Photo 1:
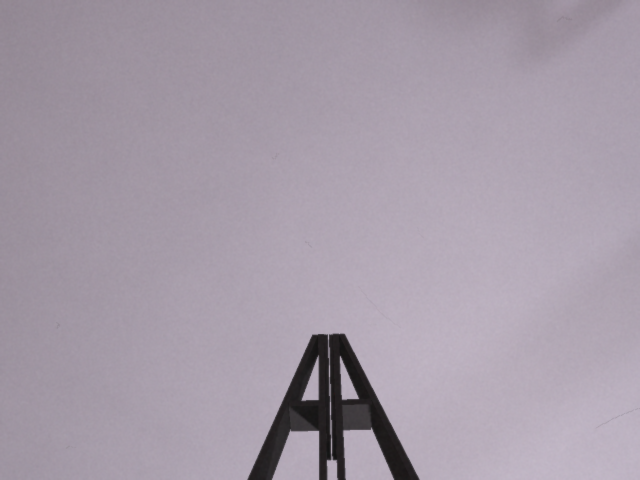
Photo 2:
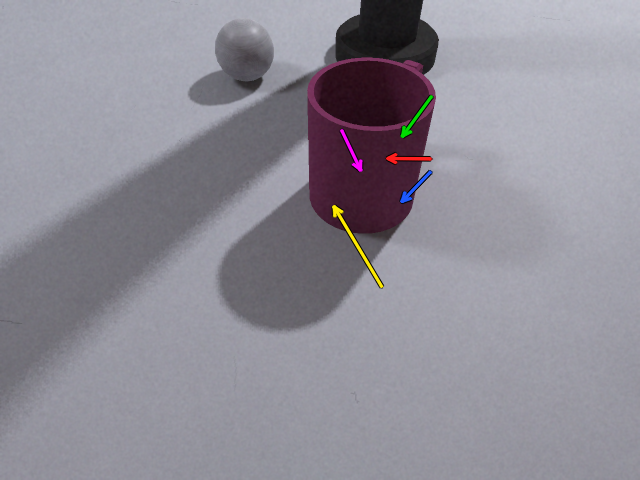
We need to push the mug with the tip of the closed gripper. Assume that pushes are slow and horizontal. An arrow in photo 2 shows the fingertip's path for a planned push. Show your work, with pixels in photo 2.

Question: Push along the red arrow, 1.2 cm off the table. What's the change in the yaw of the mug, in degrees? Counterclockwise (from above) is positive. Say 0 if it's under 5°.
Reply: Center of mass: [369, 149]
Path: [430, 158] to [387, 158]
Looking along the push, its line passes 1.7 cm right of the center of mass.
Pushing on the right turns it counterclockwise.
Answer: 20
